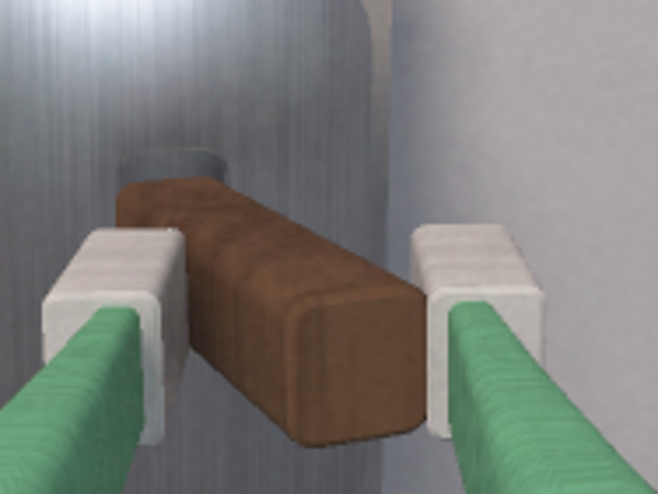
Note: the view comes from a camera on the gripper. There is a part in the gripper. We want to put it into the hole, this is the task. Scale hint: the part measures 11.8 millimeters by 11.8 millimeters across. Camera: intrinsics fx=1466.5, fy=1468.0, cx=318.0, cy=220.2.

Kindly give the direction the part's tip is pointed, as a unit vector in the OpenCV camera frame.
[-0.38, -0.19, 0.91]
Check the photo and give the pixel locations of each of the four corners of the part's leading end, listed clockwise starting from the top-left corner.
(118, 188), (215, 179), (218, 276), (123, 286)
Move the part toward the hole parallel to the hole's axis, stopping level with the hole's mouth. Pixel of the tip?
(161, 193)
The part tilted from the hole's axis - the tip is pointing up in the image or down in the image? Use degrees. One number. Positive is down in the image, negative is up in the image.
0
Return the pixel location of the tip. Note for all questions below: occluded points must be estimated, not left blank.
(169, 233)
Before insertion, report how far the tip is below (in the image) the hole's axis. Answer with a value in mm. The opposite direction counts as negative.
-1.2
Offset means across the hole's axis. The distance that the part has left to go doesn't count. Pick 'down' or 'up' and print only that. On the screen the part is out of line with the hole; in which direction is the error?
up
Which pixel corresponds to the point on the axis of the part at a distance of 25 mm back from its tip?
(248, 288)
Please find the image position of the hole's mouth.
(173, 202)
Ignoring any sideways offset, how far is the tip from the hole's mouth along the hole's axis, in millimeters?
Can't tell exactly when looking along the axis: roughly 13 to 32 mm. A look from the side would settle it.
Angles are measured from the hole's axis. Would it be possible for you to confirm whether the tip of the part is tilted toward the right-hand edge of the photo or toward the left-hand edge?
It is tilted toward the left-hand edge.
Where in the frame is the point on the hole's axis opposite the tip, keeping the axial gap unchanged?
(183, 243)
